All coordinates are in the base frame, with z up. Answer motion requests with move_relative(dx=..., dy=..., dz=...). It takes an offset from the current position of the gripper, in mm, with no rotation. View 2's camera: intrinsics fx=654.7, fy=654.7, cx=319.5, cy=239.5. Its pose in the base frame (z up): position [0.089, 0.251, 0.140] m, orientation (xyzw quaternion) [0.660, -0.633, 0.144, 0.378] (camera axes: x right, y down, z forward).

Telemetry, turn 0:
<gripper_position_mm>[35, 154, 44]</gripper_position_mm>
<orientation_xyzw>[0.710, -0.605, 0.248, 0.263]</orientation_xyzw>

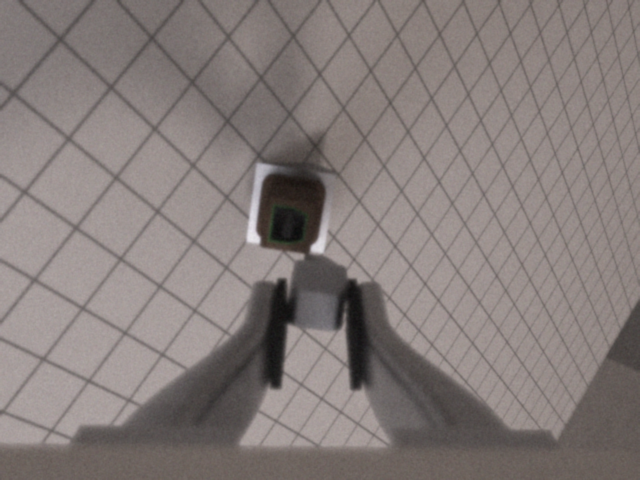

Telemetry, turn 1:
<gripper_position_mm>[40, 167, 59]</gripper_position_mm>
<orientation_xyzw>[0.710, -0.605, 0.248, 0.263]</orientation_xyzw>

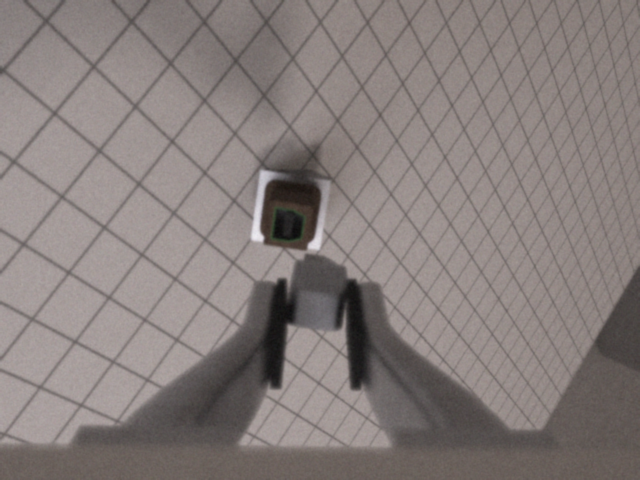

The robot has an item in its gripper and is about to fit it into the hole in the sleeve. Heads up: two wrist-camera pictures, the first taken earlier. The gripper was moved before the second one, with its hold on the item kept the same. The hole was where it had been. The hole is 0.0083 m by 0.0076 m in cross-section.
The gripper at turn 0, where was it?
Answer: [35, 154, 44]
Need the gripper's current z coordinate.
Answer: 59 mm
